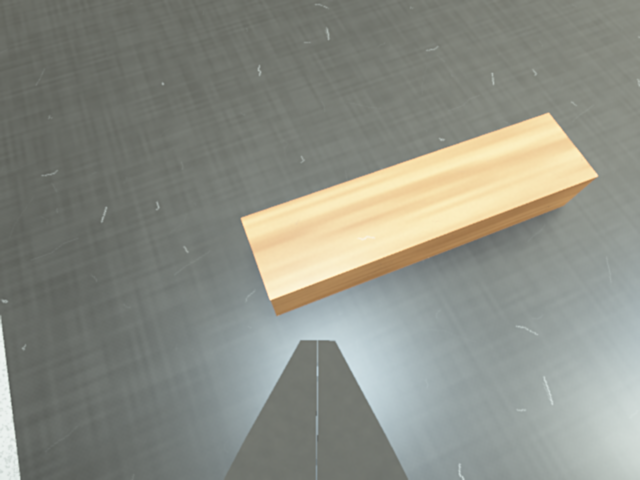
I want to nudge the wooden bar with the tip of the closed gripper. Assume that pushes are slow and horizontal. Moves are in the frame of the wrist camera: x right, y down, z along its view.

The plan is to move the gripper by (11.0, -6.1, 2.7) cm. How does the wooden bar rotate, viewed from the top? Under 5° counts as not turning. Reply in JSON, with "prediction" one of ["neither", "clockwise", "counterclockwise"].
{"prediction": "neither"}

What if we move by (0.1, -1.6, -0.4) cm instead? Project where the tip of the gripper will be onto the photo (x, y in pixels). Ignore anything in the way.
(320, 309)

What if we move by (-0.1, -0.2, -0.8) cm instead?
(315, 353)
